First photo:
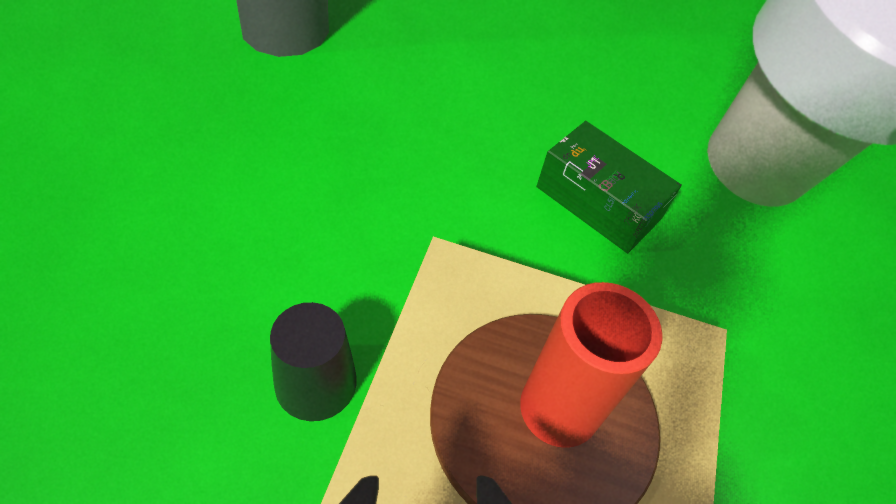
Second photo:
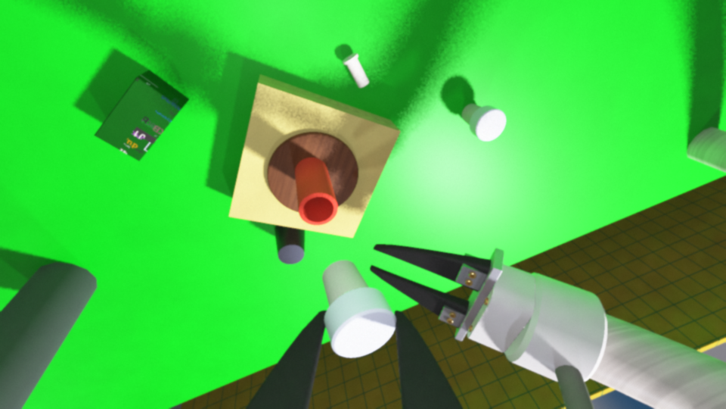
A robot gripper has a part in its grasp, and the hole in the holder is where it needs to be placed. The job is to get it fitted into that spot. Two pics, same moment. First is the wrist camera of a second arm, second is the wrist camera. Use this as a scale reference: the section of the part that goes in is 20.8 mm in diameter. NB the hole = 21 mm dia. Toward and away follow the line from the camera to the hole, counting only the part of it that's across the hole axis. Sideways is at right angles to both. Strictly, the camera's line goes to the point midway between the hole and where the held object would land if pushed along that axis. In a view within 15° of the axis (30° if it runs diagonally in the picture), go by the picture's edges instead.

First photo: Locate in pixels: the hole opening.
(612, 325)
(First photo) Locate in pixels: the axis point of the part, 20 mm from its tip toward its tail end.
(830, 84)
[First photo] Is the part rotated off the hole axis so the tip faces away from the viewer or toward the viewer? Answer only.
away
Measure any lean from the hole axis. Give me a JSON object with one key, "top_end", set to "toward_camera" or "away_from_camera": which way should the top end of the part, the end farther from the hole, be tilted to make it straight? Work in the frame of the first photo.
{"top_end": "away_from_camera"}
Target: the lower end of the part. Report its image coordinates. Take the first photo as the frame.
(758, 161)
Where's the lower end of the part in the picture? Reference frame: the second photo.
(339, 273)
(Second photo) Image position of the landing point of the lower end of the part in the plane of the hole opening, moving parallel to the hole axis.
(324, 203)
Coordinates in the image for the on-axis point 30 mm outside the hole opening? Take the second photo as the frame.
(323, 236)
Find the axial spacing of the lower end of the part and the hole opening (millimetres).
67.3
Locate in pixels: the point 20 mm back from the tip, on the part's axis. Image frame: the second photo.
(352, 303)
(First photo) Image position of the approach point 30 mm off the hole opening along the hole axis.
(652, 261)
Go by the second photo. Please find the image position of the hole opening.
(318, 209)
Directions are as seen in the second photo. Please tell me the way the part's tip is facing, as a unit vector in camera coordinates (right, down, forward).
[-0.37, -0.51, 0.78]
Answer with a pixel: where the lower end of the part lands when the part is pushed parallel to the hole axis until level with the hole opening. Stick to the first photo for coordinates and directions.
(632, 338)
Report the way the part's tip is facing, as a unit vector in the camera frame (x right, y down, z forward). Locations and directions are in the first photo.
[-0.12, 0.45, 0.89]
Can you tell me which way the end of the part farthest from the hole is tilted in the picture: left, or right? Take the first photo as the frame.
Right
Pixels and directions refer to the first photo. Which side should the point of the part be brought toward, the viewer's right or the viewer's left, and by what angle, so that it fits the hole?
The viewer's right, 6°
